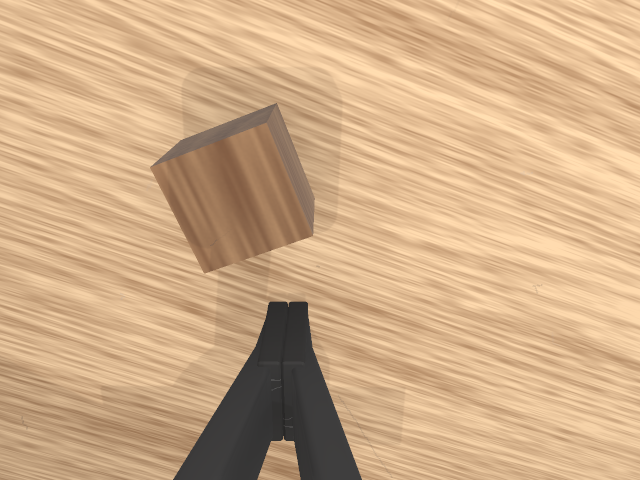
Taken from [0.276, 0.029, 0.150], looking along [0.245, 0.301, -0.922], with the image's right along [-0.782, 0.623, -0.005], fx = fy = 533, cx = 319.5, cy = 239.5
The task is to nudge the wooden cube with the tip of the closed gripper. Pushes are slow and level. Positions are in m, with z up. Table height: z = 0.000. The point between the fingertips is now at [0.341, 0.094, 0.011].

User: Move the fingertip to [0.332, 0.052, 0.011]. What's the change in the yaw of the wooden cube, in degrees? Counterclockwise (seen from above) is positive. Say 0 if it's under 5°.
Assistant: -36

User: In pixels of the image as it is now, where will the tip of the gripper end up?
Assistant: [217, 220]

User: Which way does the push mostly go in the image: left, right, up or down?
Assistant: up

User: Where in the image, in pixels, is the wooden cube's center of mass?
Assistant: [242, 184]

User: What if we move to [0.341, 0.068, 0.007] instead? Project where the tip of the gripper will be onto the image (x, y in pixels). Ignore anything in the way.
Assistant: [235, 273]

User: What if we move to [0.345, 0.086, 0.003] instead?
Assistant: [263, 314]
